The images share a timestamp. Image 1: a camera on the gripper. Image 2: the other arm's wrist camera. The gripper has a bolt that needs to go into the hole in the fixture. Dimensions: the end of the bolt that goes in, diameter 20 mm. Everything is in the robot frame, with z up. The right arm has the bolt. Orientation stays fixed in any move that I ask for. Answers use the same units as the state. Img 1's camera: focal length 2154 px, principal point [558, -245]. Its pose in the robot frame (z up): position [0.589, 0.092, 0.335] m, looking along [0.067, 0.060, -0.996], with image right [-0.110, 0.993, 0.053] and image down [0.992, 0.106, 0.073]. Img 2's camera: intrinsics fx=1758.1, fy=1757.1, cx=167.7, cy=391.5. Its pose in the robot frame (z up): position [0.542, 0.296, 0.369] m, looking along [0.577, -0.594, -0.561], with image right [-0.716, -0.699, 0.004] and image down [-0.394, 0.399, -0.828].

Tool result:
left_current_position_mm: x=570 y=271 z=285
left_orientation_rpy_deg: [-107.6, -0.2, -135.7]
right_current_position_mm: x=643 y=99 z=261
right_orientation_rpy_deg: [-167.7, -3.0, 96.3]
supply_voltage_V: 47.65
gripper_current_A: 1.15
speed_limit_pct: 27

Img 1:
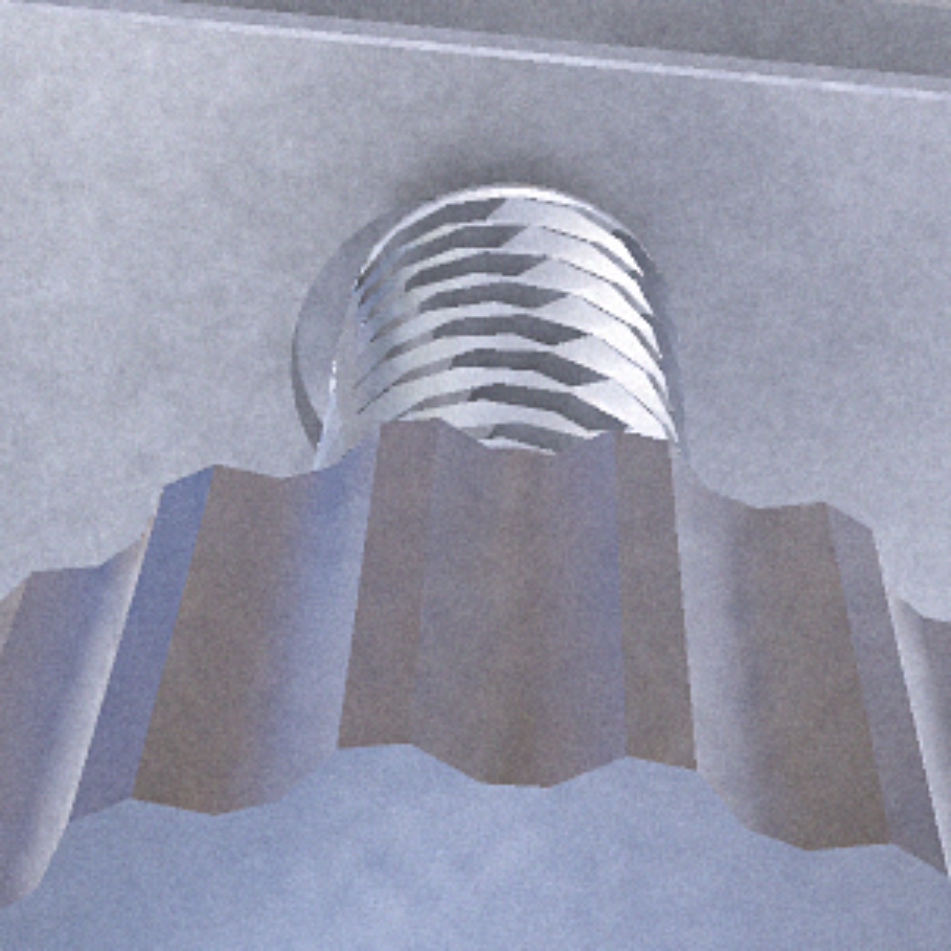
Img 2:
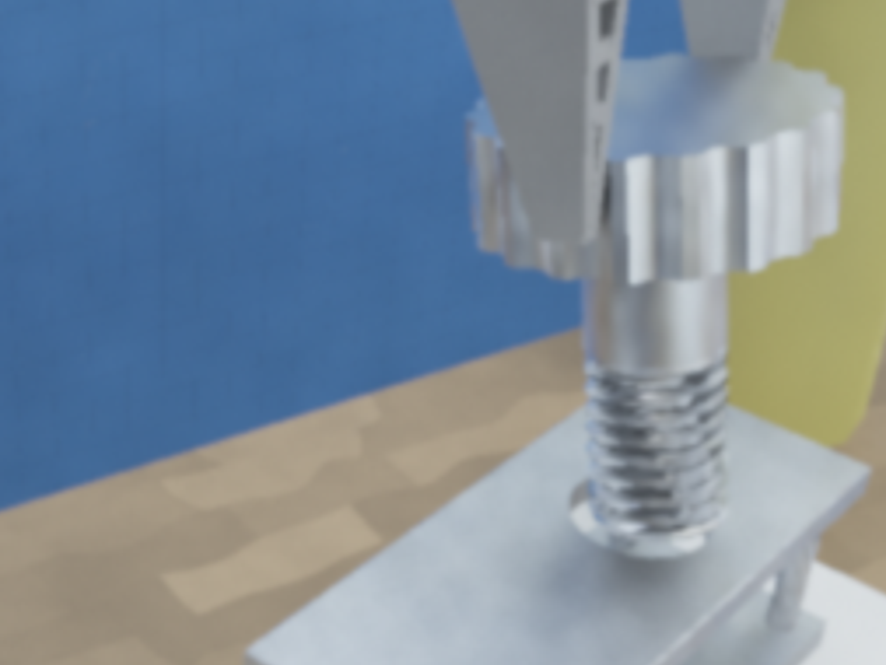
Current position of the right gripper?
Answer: x=643 y=99 z=261
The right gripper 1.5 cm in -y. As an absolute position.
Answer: x=643 y=84 z=261
